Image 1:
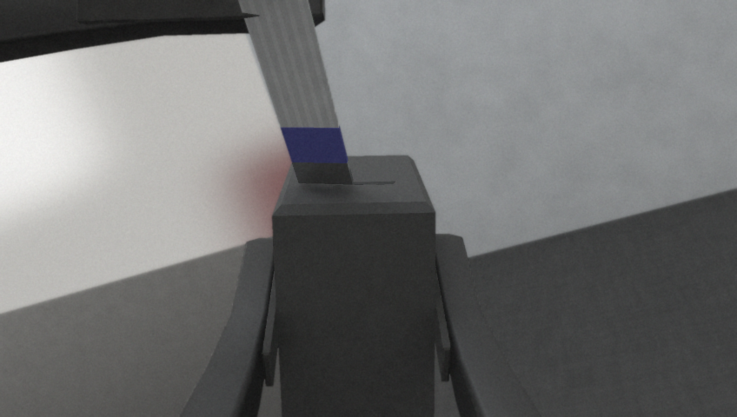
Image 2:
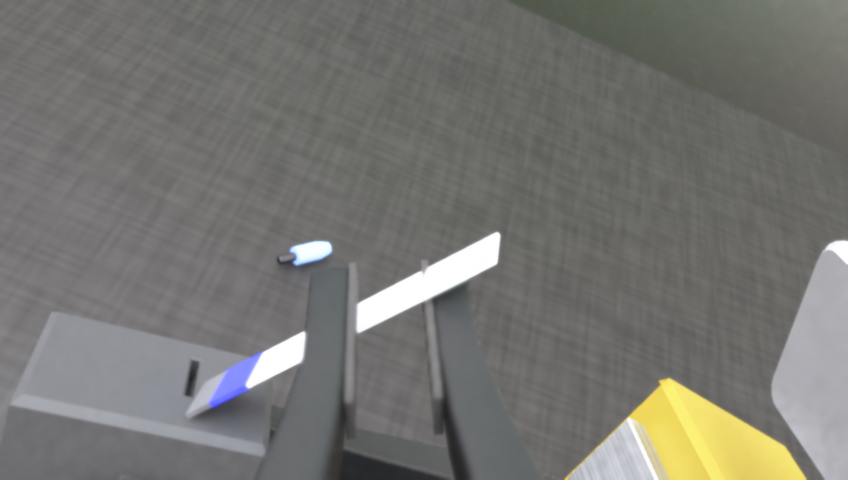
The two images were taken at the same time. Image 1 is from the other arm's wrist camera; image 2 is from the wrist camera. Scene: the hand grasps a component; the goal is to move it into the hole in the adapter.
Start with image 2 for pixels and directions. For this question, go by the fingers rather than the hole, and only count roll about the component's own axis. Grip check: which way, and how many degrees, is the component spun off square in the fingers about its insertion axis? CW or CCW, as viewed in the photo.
CW 18.8°
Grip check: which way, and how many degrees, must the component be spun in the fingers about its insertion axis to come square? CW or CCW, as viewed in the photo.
CCW 18.8°
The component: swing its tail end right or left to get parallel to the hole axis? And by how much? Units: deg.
left, 35.0°
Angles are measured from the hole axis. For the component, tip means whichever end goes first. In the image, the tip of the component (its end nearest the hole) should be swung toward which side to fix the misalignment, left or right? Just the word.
right
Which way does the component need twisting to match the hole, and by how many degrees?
Counterclockwise, 13.8°
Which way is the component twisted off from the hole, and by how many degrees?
Clockwise, 13.8°
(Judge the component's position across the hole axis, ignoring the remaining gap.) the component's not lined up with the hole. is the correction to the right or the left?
to the left
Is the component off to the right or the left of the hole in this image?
The right
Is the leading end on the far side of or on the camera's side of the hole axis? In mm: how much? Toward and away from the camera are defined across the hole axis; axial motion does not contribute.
camera's side, 4.9 mm
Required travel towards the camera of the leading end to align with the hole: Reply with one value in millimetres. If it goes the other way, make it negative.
-4.9
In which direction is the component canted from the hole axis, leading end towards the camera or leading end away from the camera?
away
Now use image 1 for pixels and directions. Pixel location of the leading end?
(325, 182)
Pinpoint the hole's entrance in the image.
(364, 183)
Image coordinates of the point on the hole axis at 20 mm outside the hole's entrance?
(361, 25)
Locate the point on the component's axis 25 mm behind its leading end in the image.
(279, 22)
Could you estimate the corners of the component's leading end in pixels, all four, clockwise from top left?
(299, 179), (353, 180), (352, 184), (298, 183)
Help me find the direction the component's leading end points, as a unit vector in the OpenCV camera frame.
[0.14, 0.63, 0.76]
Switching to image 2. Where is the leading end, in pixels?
(196, 399)
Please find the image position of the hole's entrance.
(193, 376)
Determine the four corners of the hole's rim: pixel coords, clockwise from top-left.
(192, 358), (200, 359), (193, 396), (185, 394)
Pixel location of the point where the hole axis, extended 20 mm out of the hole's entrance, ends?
(233, 255)
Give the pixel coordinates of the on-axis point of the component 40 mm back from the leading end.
(458, 267)
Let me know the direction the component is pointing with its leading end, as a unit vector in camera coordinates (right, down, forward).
[-0.84, 0.44, 0.32]
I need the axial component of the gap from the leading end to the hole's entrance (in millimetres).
0.5 mm
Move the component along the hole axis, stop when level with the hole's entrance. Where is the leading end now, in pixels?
(195, 402)
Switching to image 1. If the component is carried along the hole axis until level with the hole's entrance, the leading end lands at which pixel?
(326, 185)
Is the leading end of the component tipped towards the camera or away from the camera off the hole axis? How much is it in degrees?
away, 34.6°
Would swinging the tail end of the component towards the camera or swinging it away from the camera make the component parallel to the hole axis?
away
